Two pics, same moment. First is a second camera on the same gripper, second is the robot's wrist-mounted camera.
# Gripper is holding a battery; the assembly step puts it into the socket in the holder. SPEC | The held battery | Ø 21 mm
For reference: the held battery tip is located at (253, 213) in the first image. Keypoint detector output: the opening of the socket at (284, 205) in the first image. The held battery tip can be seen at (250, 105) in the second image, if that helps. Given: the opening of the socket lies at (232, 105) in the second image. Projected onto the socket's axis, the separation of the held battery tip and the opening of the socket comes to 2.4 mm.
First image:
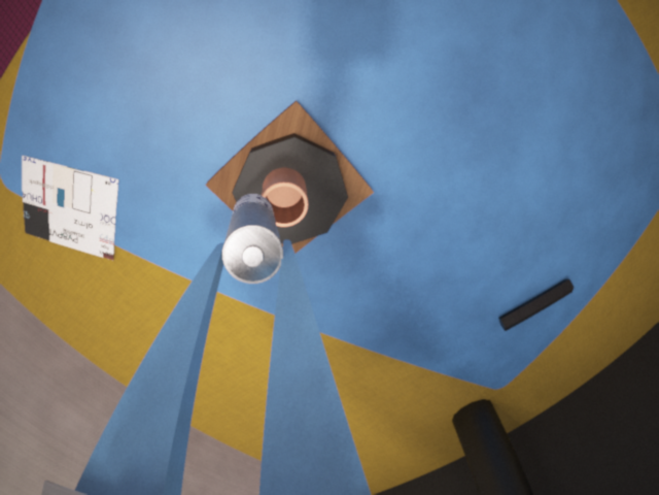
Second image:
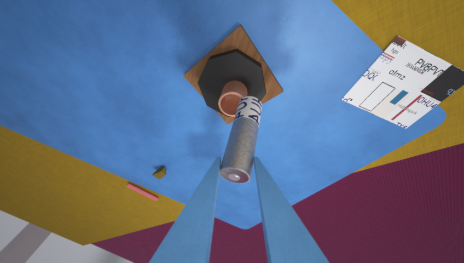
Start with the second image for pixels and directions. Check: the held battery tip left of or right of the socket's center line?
right

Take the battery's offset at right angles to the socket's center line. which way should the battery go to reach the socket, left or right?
left

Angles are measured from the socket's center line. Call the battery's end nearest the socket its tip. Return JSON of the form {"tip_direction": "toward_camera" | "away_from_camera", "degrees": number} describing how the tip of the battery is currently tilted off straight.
{"tip_direction": "toward_camera", "degrees": 13}

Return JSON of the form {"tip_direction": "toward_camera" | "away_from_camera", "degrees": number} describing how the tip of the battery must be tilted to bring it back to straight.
{"tip_direction": "away_from_camera", "degrees": 13}

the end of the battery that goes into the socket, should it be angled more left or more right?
left

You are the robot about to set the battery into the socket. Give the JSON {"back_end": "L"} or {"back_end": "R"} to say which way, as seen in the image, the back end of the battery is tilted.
{"back_end": "L"}

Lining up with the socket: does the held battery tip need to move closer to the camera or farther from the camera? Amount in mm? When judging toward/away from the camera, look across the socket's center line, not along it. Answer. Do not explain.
4 mm farther

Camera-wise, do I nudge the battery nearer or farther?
farther
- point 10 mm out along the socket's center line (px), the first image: (284, 213)
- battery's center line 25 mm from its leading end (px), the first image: (252, 224)
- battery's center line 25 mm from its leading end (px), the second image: (245, 125)
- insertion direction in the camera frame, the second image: [0.12, -0.61, 0.79]
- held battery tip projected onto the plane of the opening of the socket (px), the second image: (250, 104)
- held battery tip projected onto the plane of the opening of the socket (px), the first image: (253, 211)
